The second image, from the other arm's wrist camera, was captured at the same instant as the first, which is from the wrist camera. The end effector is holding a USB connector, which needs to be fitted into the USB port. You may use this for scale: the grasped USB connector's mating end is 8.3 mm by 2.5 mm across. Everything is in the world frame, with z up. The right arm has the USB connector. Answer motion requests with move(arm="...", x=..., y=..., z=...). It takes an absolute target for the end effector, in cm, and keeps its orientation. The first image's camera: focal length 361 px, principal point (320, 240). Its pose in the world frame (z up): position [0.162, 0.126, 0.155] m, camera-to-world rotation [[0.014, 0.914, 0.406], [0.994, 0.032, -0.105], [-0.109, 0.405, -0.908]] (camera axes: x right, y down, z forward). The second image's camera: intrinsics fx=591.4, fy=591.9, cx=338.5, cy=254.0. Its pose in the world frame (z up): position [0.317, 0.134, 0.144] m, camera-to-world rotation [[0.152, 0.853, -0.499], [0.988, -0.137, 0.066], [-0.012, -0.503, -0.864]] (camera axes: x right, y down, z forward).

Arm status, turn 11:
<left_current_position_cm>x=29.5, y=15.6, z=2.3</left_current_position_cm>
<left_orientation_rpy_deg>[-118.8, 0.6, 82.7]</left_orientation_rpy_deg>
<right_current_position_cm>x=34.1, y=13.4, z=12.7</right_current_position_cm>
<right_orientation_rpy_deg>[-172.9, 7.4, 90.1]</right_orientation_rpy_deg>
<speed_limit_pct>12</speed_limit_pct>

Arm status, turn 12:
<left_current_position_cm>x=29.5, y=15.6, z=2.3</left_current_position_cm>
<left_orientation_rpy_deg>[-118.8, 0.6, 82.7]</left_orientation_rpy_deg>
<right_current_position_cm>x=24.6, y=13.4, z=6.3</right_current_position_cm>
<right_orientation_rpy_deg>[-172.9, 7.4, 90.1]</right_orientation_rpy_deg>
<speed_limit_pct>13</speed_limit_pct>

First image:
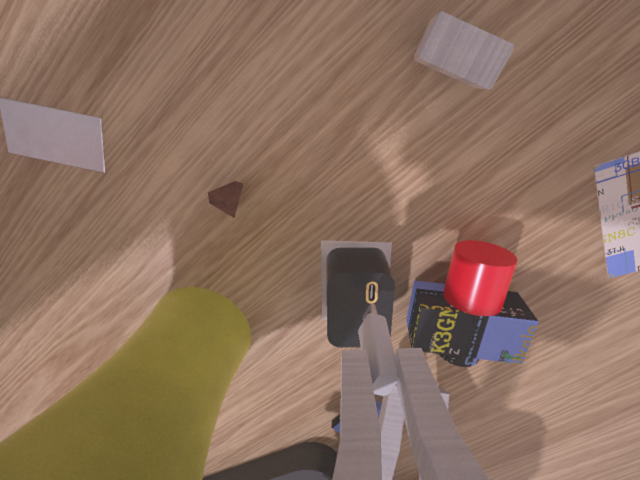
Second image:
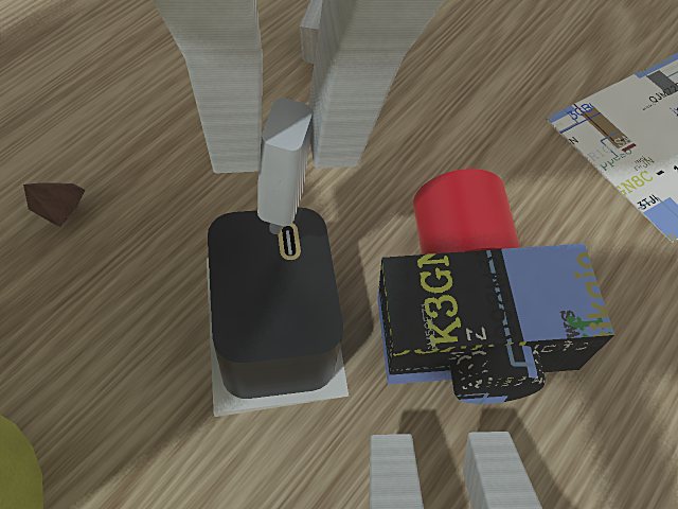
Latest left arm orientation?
[-118.8, 0.6, 82.7]

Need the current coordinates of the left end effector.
x=29.5, y=15.6, z=2.3

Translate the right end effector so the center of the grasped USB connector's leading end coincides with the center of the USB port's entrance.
move(arm="right", x=24.5, y=13.5, z=5.1)
